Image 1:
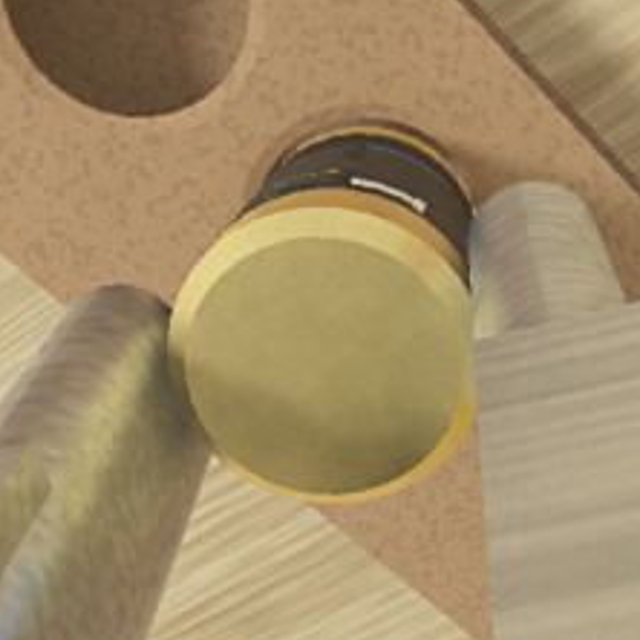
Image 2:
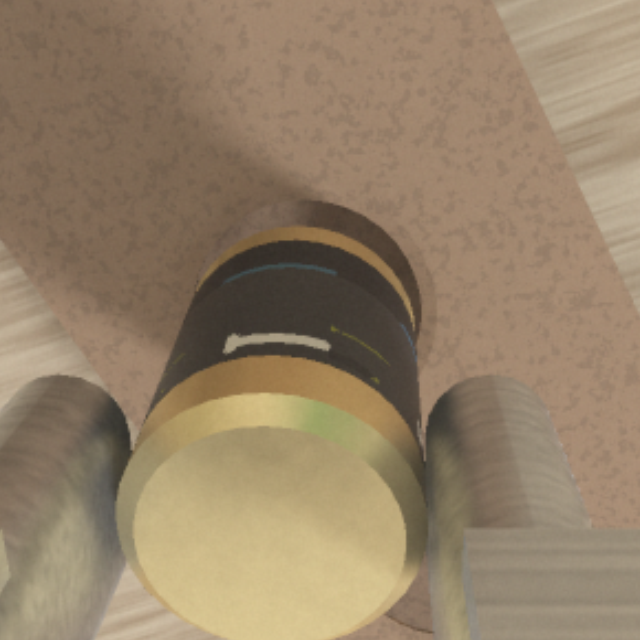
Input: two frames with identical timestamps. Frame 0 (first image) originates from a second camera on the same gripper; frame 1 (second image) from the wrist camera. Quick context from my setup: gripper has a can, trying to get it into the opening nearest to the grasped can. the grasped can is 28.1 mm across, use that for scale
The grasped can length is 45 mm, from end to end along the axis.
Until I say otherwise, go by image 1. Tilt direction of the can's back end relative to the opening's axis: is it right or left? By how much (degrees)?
2° left

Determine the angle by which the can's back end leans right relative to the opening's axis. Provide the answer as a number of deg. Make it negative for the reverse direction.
-2

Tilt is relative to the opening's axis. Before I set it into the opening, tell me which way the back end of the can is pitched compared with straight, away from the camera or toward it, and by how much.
Toward the camera by 6°

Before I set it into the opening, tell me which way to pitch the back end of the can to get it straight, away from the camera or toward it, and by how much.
Away from the camera by 6°
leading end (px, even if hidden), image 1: (368, 234)
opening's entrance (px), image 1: (368, 229)
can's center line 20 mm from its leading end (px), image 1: (352, 282)
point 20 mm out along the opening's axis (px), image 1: (358, 293)
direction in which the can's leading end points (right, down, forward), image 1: [0.02, -0.32, 0.95]
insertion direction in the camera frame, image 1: [0.00, -0.42, 0.91]
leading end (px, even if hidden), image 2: (303, 328)
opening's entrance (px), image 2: (307, 316)
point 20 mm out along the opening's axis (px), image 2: (296, 372)
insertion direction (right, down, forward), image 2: [0.00, -0.42, 0.91]
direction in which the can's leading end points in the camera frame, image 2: [0.00, -0.52, 0.86]
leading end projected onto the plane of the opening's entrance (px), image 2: (304, 320)
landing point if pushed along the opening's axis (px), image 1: (369, 225)
